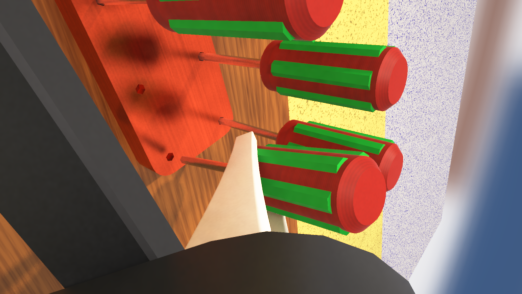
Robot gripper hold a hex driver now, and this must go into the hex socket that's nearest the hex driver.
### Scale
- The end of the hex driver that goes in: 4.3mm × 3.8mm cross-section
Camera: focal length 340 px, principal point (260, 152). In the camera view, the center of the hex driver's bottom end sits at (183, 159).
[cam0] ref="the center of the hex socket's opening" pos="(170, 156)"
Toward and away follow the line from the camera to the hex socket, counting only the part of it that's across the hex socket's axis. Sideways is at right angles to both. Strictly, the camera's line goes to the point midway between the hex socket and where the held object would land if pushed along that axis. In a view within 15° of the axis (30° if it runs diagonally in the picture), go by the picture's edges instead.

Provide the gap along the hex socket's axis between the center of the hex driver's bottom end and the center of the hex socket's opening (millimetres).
9.2
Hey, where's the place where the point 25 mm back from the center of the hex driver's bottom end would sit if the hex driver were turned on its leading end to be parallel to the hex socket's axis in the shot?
(215, 173)
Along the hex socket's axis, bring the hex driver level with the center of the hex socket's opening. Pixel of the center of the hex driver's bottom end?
(173, 154)
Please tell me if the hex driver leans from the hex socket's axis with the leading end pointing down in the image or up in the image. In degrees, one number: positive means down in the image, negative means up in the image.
6
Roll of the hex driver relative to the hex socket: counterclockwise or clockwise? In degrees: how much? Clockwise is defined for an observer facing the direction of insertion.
Can't tell exactly from this view: somewhere between 25° clockwise and 11° counterclockwise. I'd look again from closer, or from another side.
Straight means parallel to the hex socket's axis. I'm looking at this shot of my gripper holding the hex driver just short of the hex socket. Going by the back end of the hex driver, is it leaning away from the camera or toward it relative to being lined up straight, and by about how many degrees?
Toward the camera, 14°
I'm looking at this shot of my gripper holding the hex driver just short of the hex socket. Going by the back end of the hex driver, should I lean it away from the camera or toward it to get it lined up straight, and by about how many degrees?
Away from the camera, 14°
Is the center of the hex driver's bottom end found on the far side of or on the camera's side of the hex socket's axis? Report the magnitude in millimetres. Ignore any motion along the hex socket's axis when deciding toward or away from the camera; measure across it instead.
1.3 mm to the far side
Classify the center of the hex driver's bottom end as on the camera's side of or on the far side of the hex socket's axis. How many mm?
1.3 mm to the far side
